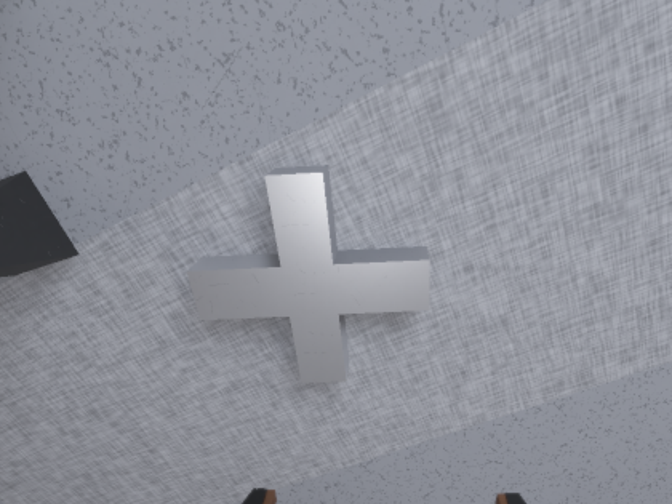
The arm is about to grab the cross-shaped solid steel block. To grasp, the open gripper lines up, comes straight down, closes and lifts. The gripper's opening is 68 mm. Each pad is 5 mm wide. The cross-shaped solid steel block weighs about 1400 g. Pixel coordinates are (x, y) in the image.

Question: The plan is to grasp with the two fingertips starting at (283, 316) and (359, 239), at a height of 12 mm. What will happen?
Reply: It's held firmly, and lifts cleanly.
